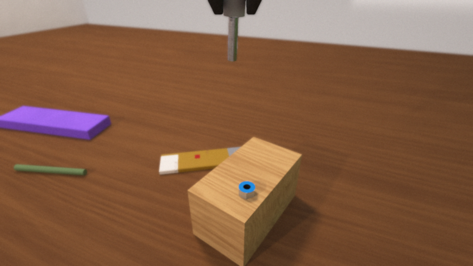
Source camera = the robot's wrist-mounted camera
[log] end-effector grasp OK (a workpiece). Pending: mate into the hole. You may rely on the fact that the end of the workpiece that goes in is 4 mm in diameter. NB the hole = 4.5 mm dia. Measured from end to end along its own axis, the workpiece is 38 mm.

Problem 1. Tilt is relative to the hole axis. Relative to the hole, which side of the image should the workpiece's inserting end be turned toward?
Right

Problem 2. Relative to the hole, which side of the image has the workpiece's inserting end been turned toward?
Left

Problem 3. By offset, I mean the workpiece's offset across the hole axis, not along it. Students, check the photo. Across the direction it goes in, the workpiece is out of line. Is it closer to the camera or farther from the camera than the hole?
Closer

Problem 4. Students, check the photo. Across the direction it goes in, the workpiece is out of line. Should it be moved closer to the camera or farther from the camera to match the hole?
Farther

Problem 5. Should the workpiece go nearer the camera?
No

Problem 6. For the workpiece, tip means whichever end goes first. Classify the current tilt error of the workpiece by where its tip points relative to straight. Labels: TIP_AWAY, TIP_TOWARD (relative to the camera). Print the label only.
TIP_AWAY

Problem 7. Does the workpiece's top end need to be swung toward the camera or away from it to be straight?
The top end needs to be swung away from the camera.

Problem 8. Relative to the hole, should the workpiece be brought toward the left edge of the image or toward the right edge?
It should be brought toward the right edge.
